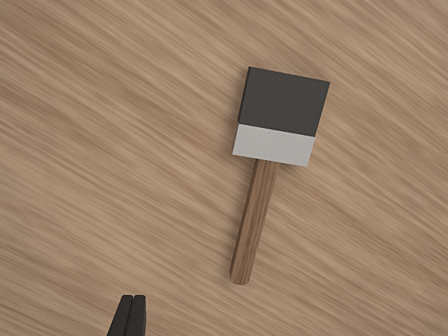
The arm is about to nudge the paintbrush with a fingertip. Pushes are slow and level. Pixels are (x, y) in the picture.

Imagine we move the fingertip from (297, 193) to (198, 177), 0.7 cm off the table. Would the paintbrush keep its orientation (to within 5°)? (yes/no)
no
